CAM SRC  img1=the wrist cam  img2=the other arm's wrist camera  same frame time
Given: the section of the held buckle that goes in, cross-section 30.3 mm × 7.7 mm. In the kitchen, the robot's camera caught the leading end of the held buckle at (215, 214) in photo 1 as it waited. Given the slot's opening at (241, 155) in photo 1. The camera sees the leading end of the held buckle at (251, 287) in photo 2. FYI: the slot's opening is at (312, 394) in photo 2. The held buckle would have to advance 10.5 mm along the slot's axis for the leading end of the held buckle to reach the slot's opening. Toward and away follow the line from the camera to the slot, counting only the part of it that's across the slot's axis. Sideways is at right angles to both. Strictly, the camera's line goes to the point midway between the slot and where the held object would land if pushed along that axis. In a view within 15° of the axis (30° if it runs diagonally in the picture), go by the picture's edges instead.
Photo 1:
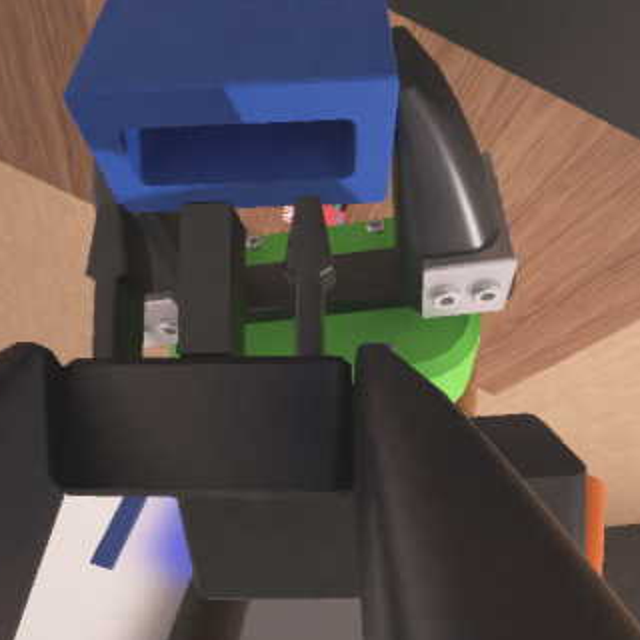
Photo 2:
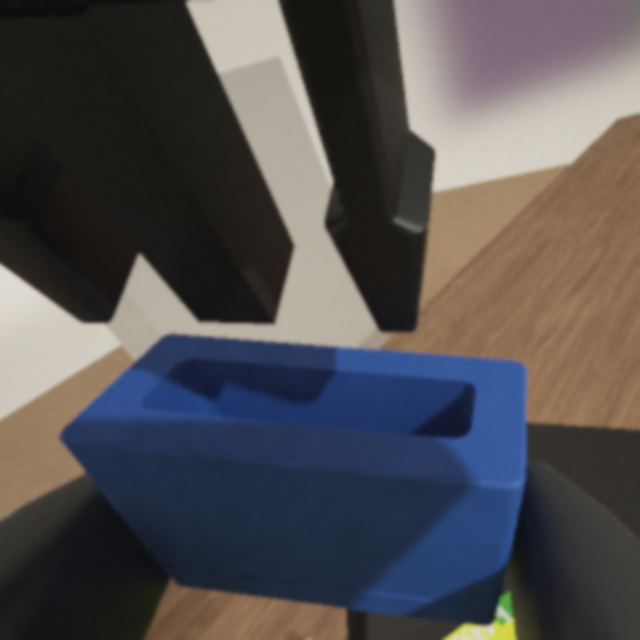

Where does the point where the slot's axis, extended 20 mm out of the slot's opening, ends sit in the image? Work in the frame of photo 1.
(228, 266)

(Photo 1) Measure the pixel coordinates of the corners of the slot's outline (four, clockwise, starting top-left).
(114, 129), (357, 118), (355, 178), (141, 186)

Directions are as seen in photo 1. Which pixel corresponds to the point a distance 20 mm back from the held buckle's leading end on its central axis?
(213, 370)

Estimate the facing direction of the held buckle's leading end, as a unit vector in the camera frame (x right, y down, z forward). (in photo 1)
[0.00, -1.00, 0.08]

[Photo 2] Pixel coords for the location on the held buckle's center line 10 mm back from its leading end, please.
(173, 162)

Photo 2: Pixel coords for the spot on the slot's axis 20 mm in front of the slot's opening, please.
(250, 140)

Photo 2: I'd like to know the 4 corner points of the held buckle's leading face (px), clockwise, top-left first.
(108, 248), (426, 252), (416, 333), (75, 323)

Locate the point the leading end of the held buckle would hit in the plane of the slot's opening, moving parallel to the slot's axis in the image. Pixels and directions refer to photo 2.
(283, 396)

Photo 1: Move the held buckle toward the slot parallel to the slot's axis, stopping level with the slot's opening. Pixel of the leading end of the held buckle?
(223, 160)

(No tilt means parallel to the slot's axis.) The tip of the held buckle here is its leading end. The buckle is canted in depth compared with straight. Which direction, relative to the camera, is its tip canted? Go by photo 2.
Away from the camera

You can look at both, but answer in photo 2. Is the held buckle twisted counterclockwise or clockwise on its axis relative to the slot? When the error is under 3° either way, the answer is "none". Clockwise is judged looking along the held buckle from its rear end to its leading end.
none

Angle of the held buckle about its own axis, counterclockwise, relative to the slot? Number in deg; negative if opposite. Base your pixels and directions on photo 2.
2

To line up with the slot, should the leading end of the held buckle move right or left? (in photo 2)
Right

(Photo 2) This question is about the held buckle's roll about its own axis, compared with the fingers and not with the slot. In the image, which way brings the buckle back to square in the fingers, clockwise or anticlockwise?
clockwise

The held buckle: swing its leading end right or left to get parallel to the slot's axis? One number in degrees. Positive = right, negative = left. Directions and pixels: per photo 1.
6

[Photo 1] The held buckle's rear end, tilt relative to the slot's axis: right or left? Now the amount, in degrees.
6° right
